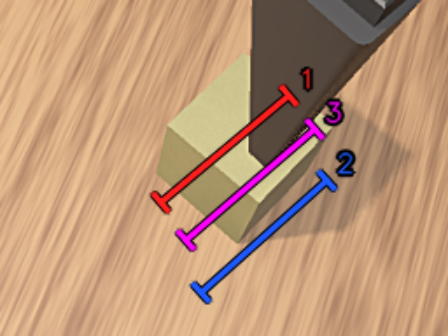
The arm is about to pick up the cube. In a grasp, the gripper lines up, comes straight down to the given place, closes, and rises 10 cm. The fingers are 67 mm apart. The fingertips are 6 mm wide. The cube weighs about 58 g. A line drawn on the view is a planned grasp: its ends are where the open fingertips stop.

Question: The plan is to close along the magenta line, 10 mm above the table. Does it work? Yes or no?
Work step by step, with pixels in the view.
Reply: Open fingertips: [185, 240] and [314, 129]
Way in: clear.
The fingers overlap it by 30 mm from their tips.
Width at the pads: 40 mm
Once gripped, the pads press on it head-on.
Weight: about 58 g
Center of mass: [240, 150], 10 mm horizontally from the middle of where it's gripped
The pads can hold that.
Answer: Yes
